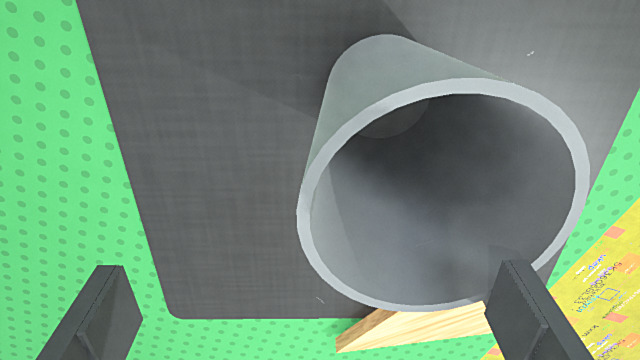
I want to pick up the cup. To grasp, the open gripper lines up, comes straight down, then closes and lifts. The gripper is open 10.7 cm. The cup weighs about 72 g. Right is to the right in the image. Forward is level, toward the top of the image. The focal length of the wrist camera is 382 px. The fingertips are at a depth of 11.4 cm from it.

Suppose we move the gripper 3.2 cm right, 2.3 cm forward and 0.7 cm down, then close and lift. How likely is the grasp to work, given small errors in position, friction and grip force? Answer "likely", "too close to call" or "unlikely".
likely

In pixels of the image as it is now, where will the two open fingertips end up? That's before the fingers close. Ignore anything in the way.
(236, 215) and (611, 211)

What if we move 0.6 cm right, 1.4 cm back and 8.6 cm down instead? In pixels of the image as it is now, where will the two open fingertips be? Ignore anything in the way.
(219, 179) and (428, 177)

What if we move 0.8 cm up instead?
(123, 315) and (503, 309)

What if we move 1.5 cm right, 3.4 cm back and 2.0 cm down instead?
(215, 312) and (487, 308)

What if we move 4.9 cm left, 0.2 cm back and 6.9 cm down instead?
(85, 178) and (322, 176)
